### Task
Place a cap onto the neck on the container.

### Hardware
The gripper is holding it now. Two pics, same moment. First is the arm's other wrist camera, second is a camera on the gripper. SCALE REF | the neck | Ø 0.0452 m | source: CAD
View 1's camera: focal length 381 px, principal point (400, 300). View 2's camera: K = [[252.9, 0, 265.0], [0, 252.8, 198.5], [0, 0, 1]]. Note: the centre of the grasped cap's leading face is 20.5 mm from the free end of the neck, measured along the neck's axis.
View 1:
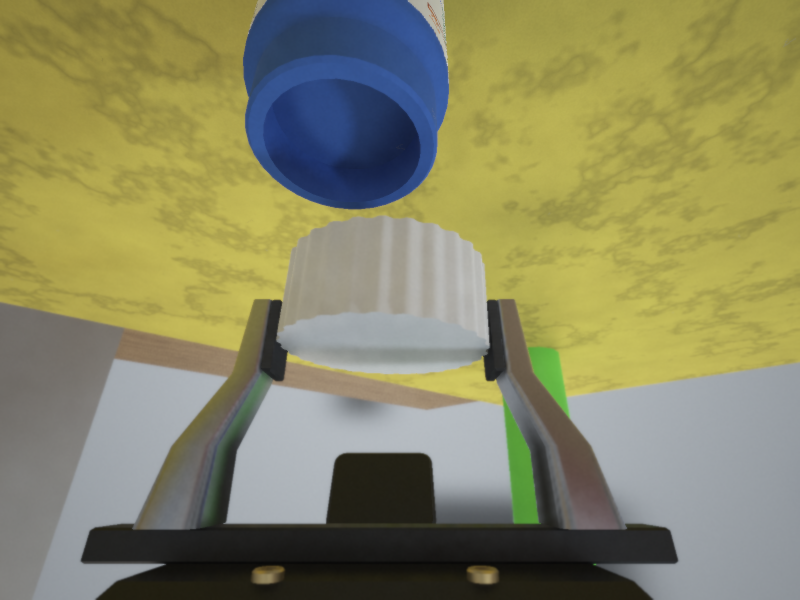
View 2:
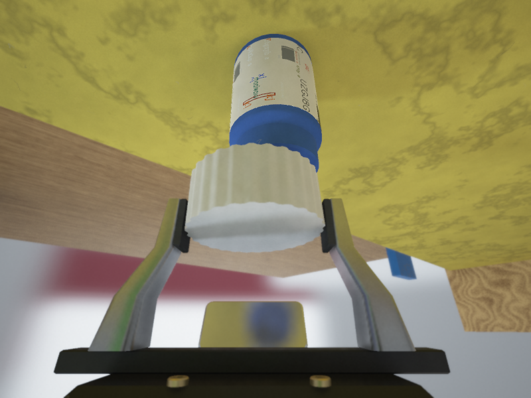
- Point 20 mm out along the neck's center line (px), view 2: (277, 205)
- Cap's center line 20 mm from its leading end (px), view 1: (383, 343)
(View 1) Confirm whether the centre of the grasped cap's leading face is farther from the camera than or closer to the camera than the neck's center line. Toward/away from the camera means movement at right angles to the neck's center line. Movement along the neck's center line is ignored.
Farther
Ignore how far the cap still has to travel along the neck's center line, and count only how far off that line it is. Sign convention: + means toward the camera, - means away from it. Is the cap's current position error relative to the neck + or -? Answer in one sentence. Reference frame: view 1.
The error is -.
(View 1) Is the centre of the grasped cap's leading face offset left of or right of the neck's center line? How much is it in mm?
Right, 13 mm
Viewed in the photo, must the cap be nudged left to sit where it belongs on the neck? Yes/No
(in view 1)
Yes
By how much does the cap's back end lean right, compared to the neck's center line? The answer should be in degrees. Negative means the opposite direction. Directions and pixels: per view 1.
-1
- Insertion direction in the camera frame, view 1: [0.01, -0.90, 0.43]
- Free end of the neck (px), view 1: (343, 151)
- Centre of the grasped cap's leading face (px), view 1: (387, 272)
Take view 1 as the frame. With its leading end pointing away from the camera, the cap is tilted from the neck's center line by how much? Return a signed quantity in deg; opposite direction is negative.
-2
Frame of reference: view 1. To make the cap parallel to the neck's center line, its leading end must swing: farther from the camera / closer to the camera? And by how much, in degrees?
Farther, 2°
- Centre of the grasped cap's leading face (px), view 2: (254, 183)
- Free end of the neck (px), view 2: (276, 171)
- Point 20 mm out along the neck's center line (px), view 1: (336, 219)
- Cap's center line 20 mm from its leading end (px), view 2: (255, 228)
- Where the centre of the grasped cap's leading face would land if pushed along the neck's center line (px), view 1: (389, 212)
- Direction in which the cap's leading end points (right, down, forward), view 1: [0.03, -0.91, 0.40]
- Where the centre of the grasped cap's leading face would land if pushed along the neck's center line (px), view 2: (255, 144)
